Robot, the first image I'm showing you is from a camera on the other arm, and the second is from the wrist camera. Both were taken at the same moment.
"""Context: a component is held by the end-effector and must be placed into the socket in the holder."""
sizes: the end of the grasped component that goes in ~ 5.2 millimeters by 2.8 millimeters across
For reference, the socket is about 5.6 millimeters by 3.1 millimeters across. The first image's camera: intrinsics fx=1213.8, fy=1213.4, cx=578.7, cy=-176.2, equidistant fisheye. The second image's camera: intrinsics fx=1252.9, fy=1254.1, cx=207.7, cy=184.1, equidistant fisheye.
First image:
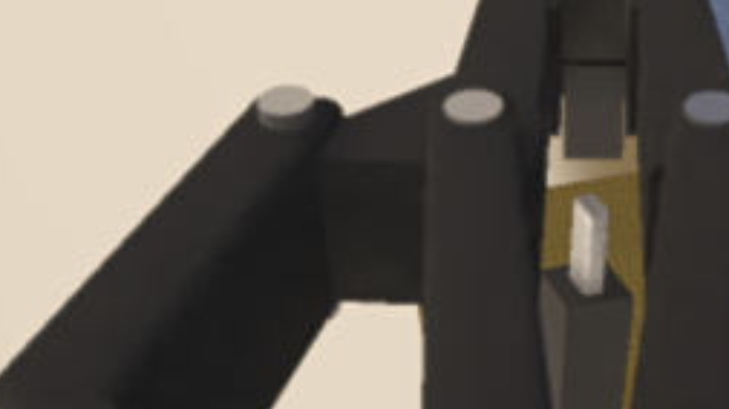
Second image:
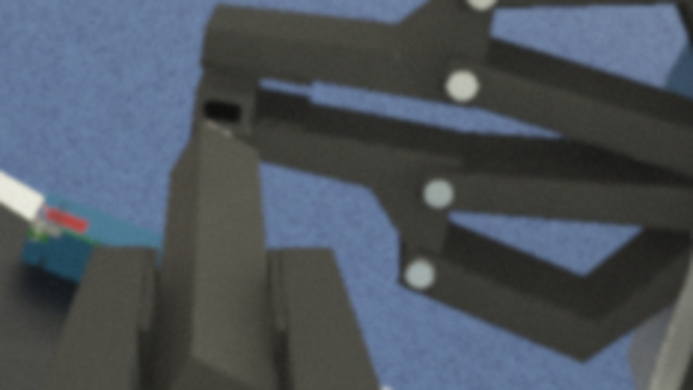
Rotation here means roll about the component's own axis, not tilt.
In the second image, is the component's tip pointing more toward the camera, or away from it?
Away

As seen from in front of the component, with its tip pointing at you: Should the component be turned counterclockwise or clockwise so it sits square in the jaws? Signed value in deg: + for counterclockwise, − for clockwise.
-30
